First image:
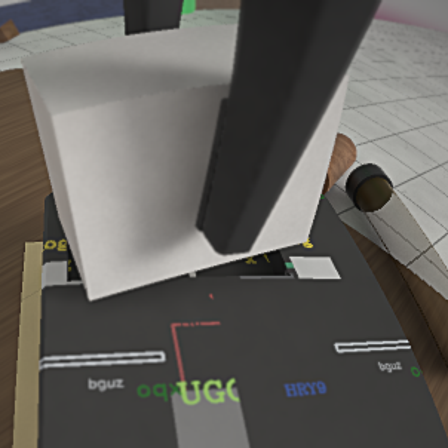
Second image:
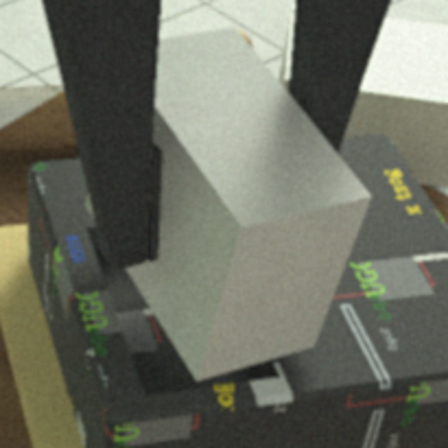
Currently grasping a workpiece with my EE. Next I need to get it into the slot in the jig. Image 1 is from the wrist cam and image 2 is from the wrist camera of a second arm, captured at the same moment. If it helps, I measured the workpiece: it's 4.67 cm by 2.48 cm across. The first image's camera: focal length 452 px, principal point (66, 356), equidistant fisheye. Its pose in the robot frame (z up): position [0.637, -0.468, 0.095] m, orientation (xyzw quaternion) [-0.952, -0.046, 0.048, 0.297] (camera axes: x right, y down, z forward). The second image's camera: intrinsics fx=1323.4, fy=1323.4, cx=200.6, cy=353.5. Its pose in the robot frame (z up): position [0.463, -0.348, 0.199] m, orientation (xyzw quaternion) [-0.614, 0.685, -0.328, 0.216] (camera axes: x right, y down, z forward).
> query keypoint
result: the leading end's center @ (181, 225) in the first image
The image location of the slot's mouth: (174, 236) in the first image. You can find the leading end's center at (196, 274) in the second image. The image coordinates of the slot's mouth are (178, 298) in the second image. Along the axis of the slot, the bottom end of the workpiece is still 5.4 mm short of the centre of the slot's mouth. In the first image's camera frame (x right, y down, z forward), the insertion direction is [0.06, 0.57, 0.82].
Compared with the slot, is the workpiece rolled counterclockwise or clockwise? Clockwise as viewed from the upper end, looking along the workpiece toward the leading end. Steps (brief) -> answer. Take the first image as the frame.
Across its leading end, its midline runs from (73, 255) to (276, 203)
Matched to the slot, that would run from (69, 237) to (286, 219)
So it's rolled about 13° counterclockwise
So: counterclockwise
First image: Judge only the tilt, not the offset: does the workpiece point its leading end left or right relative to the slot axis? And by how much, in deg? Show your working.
Leading end at (181, 225)
30 mm back along its center line: (183, 94)
If it were straight, that would be at (198, 90)
The difference has a component of 14.3 px left
At about 6.08 px/mm, that's 14.3 / 6.08 = 2.4 mm
Its upper end leans asin(2.4 / 30) = 5° that way, so its leading end points right
So: right, 5°
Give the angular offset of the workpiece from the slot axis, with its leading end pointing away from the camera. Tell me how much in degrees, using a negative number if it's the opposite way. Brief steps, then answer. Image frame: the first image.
Leading end at (181, 225)
30 mm back along its center line: (183, 94)
If it were straight, that would be at (198, 90)
The difference has a component of 5.1 px closer to the camera
At about 2.06 px/mm, that's 5.1 / 2.06 = 2.5 mm
Its upper end leans asin(2.5 / 30) = 5° that way, so its leading end points farther from the camera
So: +5
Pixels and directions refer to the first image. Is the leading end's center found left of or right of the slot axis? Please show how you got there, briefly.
Leading end at (181, 225), slot at (174, 236)
Gap along the axis ≈ 5.4 mm
Pushed straight in, it lands at (178, 245)
Its miss has a component of 6.0 px right
Scale that way ≈ 4.6 px/mm
Offset = 6.0 / 4.6 = 1.3 mm
So: right
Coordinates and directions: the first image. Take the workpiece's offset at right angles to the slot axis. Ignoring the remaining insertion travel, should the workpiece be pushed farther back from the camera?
Yes.
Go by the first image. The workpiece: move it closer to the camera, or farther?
Farther
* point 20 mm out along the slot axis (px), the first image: (183, 157)
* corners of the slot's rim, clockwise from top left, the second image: (86, 227), (207, 215), (280, 377), (145, 395)
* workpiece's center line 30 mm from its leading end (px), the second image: (229, 153)
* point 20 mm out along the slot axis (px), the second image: (189, 216)
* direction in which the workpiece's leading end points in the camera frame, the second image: [-0.19, 0.65, 0.74]
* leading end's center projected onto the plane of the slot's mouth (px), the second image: (193, 295)
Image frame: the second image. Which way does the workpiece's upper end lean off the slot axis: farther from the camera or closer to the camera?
closer
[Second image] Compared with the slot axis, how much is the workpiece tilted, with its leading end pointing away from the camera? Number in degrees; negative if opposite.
+4
